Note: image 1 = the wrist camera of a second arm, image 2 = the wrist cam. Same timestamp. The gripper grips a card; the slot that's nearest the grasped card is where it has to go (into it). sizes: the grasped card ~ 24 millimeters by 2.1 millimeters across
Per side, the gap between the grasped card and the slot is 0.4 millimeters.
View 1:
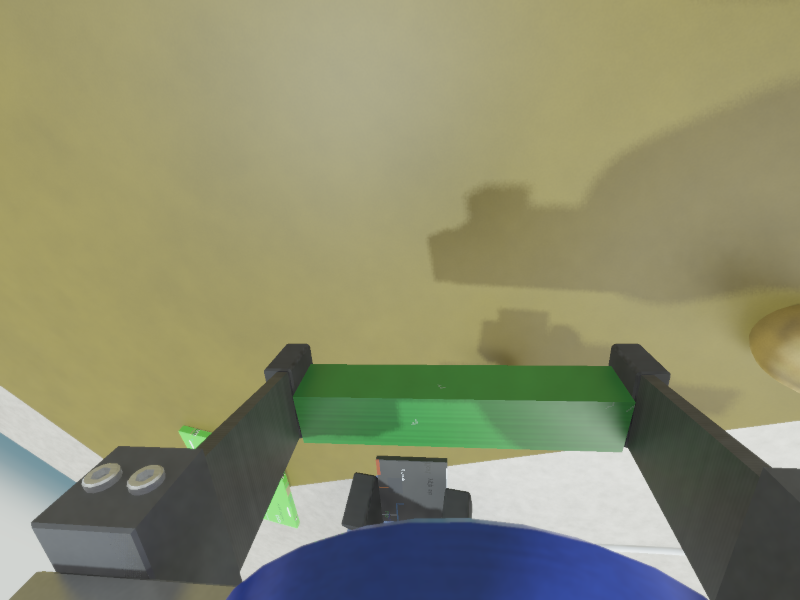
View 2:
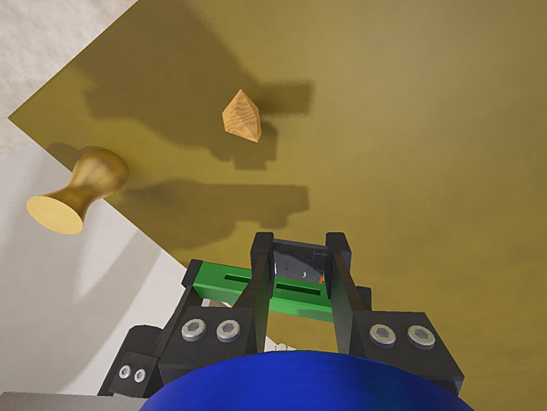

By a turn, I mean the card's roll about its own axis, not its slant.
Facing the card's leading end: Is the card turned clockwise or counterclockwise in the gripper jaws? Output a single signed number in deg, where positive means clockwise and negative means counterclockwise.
-9
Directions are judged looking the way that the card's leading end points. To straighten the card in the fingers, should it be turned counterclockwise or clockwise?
Counterclockwise
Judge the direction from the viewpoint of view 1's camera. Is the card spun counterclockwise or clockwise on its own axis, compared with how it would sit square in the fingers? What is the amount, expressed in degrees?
9 deg counterclockwise
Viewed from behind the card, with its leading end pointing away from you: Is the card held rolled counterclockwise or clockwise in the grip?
Clockwise
